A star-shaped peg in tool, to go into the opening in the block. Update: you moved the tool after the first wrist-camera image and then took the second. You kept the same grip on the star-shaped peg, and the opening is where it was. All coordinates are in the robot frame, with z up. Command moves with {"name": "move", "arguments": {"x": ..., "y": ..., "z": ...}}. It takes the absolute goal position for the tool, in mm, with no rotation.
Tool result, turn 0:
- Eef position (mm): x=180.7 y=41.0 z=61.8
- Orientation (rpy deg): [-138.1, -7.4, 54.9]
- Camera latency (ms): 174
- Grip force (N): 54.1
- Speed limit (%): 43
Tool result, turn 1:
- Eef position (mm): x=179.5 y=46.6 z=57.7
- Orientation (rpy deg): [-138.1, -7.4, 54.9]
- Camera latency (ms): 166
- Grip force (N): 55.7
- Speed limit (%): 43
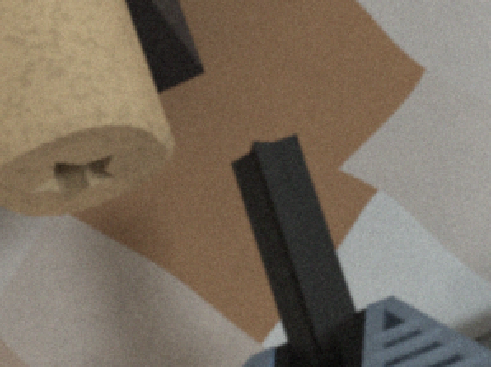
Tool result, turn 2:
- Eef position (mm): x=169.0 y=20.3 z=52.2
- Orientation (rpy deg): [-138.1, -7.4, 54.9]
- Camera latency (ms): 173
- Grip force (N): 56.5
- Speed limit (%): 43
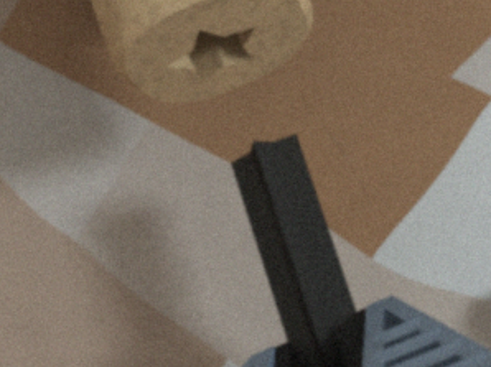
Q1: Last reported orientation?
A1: [-138.1, -7.4, 54.9]
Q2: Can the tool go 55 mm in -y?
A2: {"name": "move", "arguments": {"x": 169.0, "y": -34.7, "z": 52.2}}
